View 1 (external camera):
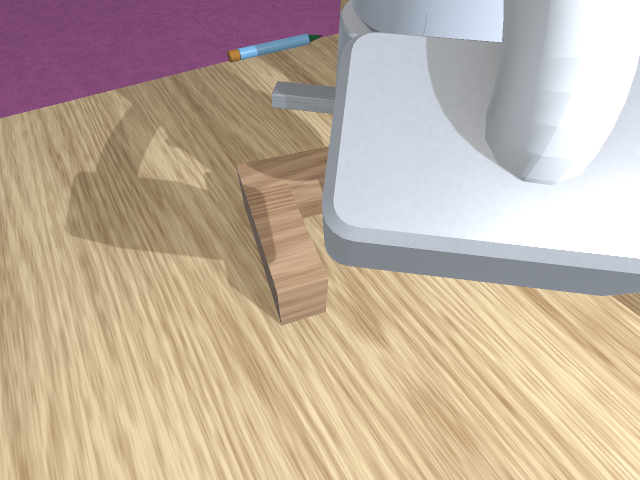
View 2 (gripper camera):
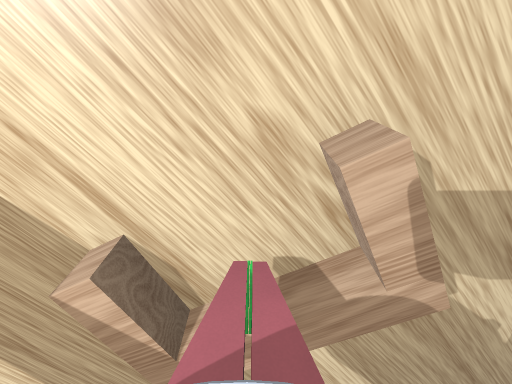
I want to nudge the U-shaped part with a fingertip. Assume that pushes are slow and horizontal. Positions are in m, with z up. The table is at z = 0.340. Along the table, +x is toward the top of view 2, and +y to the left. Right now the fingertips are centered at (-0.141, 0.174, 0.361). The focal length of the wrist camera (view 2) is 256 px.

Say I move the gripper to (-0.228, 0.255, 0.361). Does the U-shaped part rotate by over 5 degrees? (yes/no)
yes

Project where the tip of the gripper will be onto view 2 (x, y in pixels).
(113, 383)
